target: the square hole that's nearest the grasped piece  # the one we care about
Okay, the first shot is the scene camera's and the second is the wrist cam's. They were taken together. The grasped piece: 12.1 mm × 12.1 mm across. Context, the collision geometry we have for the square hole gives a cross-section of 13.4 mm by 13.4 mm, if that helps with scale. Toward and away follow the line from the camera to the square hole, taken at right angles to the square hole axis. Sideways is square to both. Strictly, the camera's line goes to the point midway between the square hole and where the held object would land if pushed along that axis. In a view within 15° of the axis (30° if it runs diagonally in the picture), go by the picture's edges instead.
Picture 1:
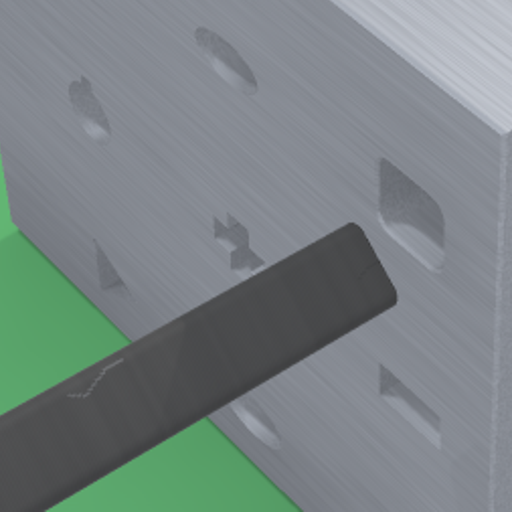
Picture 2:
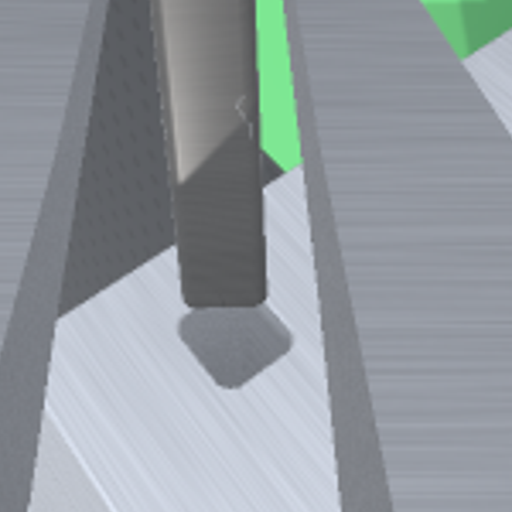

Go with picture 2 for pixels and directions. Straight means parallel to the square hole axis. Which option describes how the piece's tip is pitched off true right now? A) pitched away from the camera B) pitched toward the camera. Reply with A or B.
A
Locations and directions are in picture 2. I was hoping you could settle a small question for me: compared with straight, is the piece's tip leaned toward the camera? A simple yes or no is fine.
No
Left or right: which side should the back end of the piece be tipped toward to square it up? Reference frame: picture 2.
Right
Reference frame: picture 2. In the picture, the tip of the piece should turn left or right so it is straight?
left
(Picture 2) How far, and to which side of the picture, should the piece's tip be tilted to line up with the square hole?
3° to the left
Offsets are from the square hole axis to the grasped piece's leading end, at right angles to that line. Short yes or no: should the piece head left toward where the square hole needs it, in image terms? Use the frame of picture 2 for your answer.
No
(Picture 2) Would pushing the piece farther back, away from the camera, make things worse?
Yes
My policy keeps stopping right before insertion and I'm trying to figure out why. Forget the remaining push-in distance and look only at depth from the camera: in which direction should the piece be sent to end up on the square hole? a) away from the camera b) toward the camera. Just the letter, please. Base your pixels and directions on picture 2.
b
